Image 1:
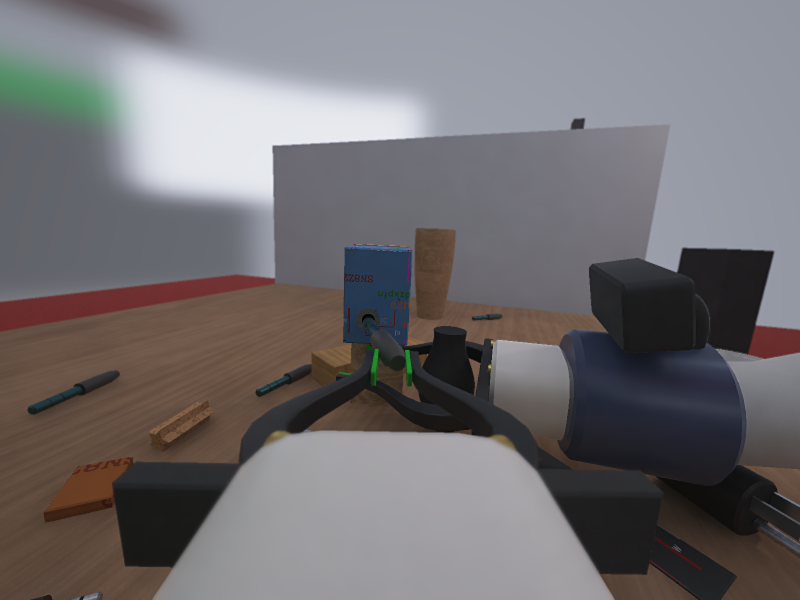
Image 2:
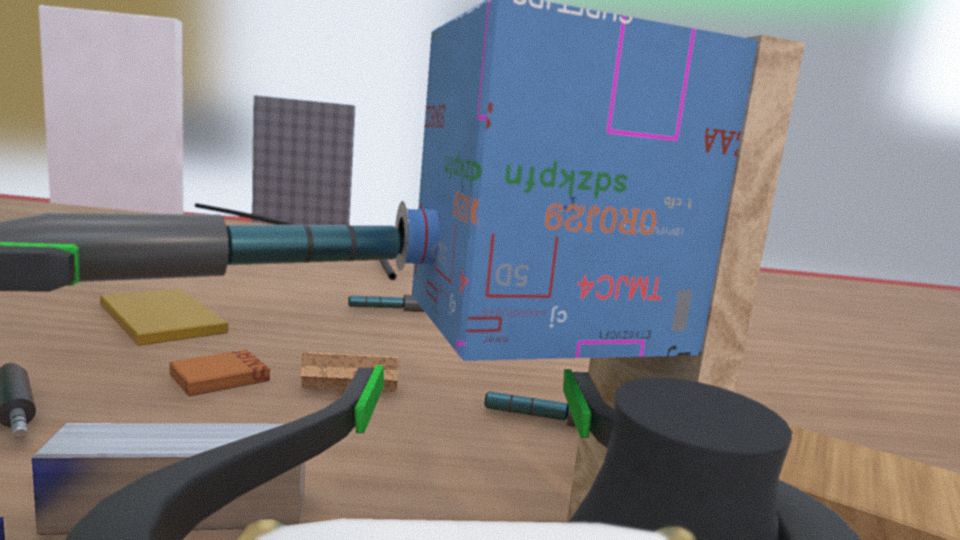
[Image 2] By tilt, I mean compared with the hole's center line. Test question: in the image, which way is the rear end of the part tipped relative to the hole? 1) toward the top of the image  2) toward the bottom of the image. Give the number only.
2
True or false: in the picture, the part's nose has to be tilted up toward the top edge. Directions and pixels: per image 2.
False
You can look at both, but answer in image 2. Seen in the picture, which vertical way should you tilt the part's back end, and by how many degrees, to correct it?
Up, 2.8°
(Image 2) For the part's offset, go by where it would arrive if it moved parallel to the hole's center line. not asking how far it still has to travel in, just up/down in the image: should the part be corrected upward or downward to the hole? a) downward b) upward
b
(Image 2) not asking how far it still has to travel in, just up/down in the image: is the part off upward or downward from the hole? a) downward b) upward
a
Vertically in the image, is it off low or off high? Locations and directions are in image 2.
Low
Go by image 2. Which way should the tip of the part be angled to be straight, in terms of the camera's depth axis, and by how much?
Toward the camera, 15.2°
